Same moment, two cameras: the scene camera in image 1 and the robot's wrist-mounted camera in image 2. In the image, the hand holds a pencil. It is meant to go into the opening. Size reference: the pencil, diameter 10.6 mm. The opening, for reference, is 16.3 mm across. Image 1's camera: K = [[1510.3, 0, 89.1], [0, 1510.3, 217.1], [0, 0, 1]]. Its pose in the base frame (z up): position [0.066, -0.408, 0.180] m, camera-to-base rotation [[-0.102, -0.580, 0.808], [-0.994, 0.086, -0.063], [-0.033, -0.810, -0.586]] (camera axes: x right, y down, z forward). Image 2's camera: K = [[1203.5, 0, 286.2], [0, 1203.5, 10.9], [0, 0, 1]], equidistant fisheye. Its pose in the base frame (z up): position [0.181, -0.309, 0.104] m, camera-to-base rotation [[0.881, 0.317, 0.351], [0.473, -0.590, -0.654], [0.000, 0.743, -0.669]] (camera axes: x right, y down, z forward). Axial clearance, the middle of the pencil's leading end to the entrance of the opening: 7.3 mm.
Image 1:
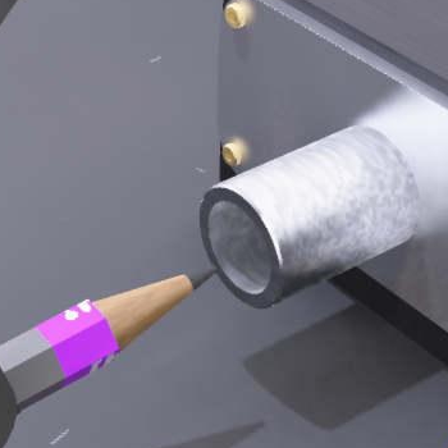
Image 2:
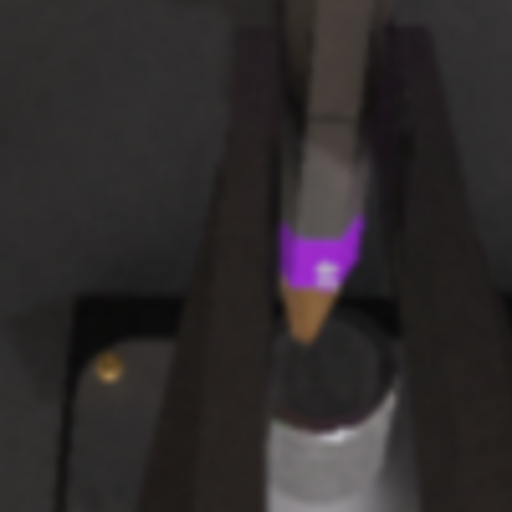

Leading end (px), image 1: (215, 268)
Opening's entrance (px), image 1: (238, 247)
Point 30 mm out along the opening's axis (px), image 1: (87, 317)
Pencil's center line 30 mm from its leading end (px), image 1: (55, 354)
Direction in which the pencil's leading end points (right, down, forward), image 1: [0.84, -0.43, 0.32]
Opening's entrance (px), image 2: (322, 368)
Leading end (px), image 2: (302, 352)
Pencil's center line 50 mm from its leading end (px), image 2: (330, 98)
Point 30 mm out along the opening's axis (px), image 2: (329, 266)
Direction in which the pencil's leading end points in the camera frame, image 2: [-0.05, 0.76, 0.65]
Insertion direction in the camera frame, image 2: [0.00, 0.67, 0.74]
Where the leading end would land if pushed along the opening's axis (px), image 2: (301, 374)
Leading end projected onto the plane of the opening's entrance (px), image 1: (250, 252)
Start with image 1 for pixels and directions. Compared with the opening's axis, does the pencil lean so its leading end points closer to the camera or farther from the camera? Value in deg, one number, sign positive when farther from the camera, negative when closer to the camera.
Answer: -7
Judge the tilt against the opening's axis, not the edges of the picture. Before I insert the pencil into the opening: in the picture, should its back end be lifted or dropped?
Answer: Lifted
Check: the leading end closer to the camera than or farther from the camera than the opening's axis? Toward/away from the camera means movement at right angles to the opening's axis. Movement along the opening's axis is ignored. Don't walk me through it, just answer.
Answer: Closer
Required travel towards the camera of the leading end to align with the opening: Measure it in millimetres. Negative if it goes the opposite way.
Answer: -2.9
